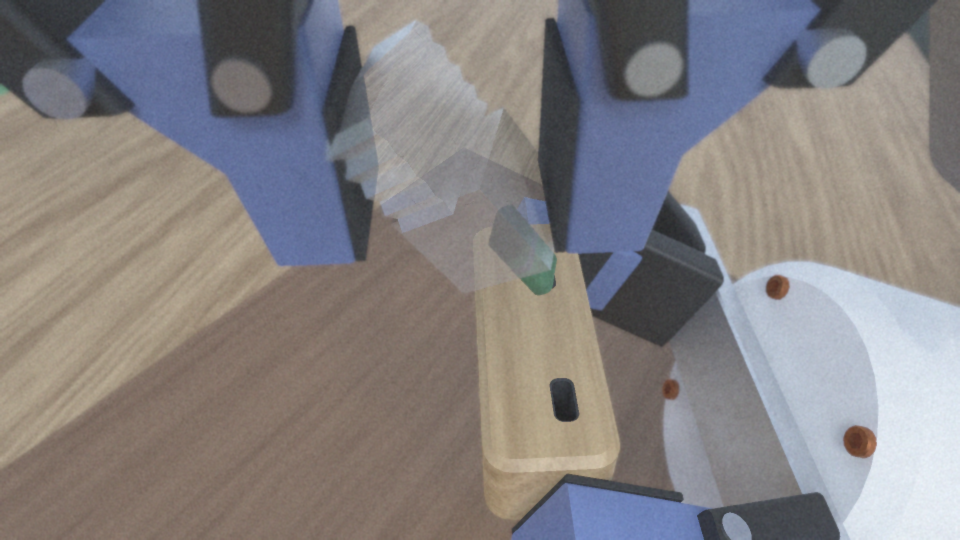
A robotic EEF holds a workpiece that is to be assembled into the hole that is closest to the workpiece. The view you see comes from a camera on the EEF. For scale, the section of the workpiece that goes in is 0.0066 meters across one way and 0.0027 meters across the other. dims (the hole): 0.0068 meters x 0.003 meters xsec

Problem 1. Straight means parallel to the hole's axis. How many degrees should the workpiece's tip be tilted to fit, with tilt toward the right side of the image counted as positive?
-34°
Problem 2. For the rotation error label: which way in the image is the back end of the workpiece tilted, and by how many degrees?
Left, 34°
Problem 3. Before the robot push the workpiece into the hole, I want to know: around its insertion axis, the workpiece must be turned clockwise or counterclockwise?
Counterclockwise
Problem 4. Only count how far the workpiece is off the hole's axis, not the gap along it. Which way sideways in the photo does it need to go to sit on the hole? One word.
right
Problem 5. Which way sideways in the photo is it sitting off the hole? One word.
left
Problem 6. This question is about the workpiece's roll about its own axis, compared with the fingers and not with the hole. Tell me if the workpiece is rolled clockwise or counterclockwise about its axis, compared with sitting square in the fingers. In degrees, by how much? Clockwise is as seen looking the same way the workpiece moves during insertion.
Clockwise, 17°
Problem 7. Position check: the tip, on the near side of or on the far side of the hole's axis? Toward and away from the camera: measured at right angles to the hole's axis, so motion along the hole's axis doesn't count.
Far side
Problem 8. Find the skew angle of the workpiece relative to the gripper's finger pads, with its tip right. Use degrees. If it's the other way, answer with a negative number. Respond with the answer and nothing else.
34
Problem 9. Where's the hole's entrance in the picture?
(564, 399)
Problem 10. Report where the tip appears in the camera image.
(546, 275)
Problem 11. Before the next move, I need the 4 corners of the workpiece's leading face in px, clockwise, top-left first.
(541, 258), (558, 253), (551, 293), (533, 297)
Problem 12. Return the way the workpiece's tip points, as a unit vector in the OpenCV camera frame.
[0.58, 0.59, 0.56]
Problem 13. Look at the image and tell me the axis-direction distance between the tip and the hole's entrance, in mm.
19 mm
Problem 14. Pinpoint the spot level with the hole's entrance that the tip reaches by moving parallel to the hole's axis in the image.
(539, 364)
